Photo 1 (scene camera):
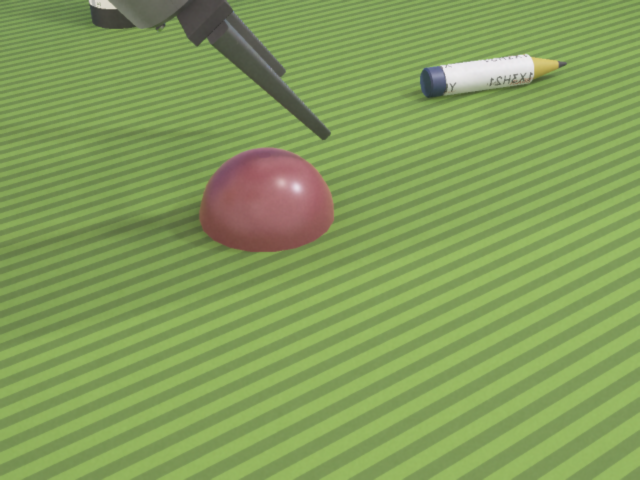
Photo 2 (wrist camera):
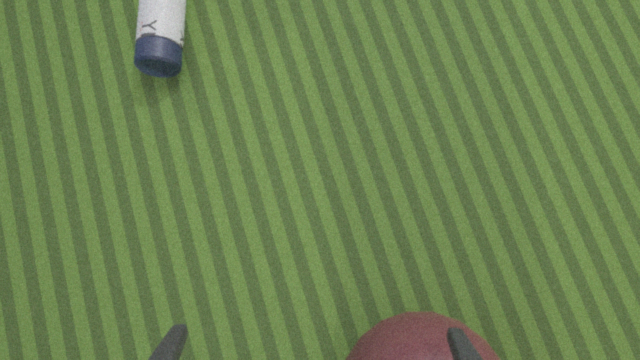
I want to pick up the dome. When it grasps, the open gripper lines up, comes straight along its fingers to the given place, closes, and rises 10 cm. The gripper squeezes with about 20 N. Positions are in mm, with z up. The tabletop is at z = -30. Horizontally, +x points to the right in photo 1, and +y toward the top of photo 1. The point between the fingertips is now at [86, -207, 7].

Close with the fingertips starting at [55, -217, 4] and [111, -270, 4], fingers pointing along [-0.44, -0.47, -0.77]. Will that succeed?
No
